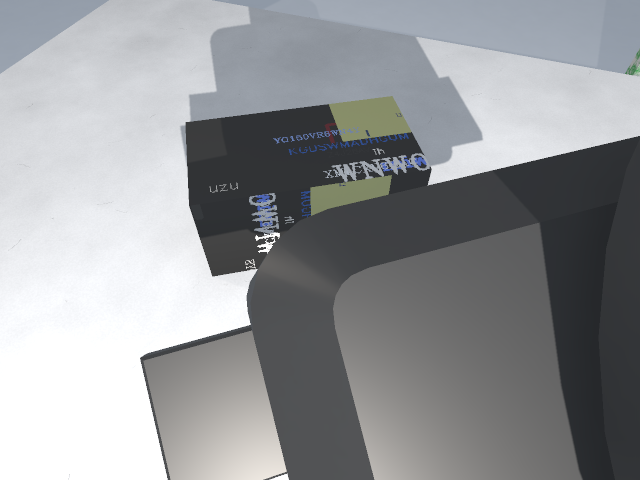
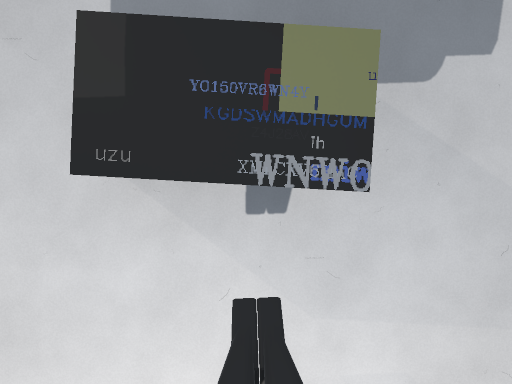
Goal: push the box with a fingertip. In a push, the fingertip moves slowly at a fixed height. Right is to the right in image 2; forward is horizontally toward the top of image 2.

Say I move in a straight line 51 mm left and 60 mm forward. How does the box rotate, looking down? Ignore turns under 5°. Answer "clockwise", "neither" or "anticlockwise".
clockwise

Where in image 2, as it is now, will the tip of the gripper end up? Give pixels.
(112, 142)
